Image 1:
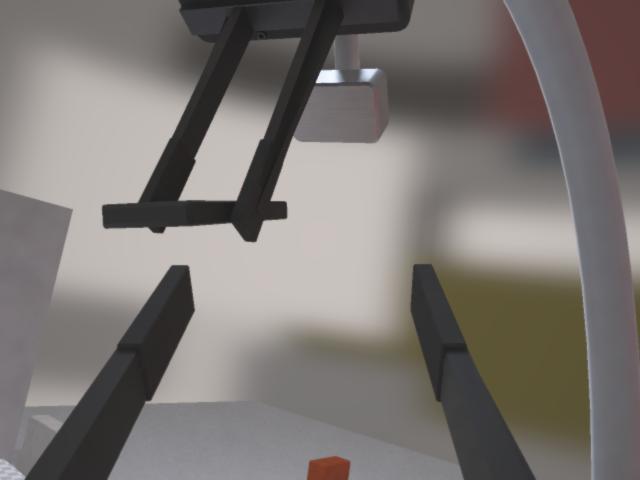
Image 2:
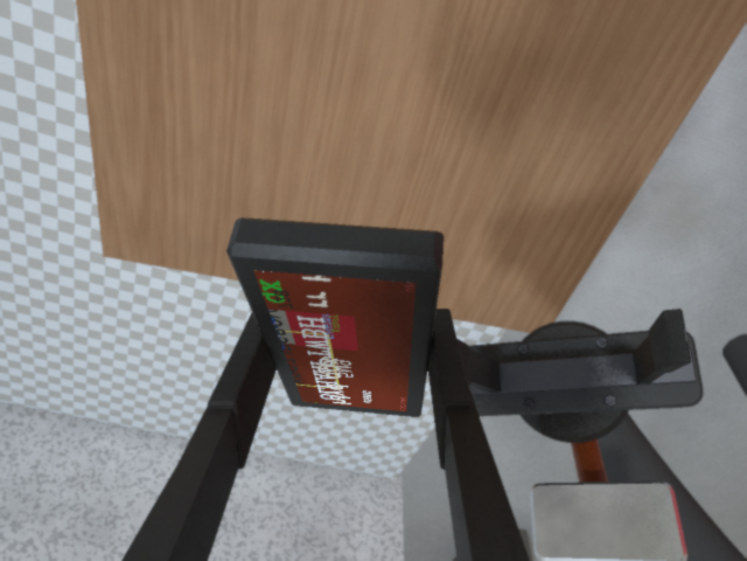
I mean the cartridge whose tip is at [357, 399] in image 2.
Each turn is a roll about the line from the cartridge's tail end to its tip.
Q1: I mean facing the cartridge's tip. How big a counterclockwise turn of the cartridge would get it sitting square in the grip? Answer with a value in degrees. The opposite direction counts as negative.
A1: -6
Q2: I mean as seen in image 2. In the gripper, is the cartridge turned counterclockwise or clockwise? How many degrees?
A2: 6 deg clockwise
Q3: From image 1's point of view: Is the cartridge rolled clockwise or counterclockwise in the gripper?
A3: Counterclockwise
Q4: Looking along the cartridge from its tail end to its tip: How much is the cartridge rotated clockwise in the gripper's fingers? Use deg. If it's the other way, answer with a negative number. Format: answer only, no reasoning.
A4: 6
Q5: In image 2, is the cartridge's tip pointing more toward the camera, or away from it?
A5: Away
